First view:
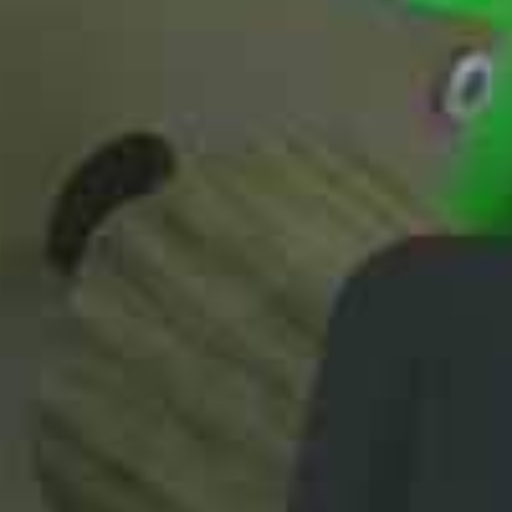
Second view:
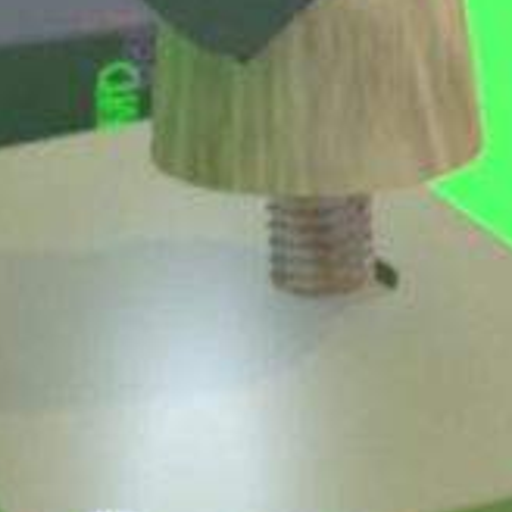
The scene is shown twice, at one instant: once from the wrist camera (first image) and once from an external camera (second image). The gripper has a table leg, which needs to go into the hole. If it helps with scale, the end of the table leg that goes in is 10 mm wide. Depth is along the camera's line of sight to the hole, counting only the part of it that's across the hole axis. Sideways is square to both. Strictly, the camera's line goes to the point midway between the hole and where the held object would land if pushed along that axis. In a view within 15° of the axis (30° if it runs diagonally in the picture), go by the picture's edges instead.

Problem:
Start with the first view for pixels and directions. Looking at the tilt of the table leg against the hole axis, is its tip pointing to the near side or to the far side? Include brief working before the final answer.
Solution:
If it were straight, the table leg would be seen about 53° from end-on
It's seen about 45° from end-on
Its tail end leans 53 - 45 = 8° to the near side, so its tip points to the far side
=> Far side

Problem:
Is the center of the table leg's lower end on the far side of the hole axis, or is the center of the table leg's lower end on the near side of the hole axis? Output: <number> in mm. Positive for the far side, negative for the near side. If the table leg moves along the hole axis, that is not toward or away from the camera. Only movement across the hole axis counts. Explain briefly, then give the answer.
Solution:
The first view: tip at (134, 255), hole at (114, 207)
The second view: tip at (322, 279), hole at (336, 276)
Let g be the gap along the axis, d the offset away from the first view's camera, and s the offset downward in the first view
s ≈ 1.9 mm
In the first view it looks 3.1 mm out along the axis: 0.78 g + 0.62 d - 0.01 s = 3.1
In the second view it looks -0.4 mm out along the axis: 0.9 g - 0.43 d - 0.07 s = -0.4
Solving: g = 1.3 mm, d = 3.4 mm
=> 3.4
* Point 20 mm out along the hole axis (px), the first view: (320, 348)
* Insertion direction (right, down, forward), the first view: [-0.76, -0.35, 0.54]
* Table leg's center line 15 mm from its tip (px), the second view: (316, 124)
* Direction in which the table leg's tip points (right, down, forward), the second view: [0.07, 0.96, 0.25]
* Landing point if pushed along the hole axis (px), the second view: (322, 292)
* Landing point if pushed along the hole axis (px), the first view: (122, 247)

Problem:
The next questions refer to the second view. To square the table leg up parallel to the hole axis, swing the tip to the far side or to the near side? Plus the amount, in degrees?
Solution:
8° to the far side

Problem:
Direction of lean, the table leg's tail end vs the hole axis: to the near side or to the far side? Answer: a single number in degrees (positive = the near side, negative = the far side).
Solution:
-8
